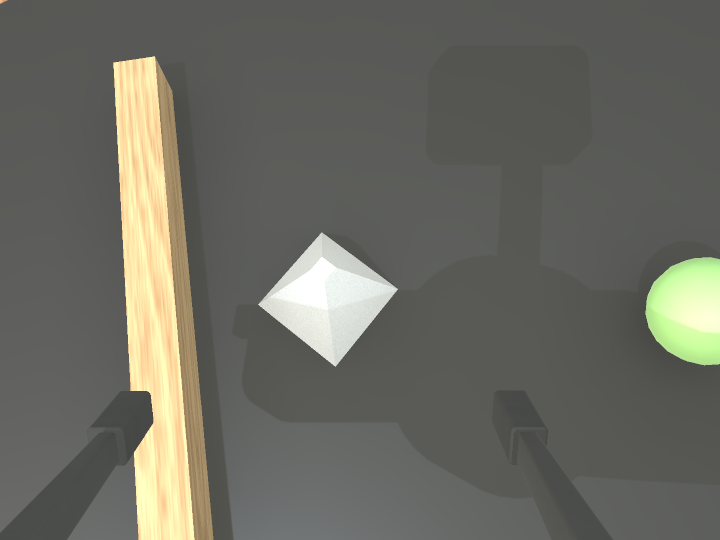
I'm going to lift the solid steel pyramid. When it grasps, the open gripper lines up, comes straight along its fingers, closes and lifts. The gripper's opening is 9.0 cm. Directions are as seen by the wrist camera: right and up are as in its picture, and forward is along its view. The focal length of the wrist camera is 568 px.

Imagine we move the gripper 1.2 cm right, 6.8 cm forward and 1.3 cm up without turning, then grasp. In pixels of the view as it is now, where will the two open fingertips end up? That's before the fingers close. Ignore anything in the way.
[247, 329] and [481, 329]

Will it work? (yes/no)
no

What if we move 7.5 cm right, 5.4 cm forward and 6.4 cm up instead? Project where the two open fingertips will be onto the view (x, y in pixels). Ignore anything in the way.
[416, 193] and [667, 193]

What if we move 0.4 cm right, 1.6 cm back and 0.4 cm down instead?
[146, 440] and [525, 440]
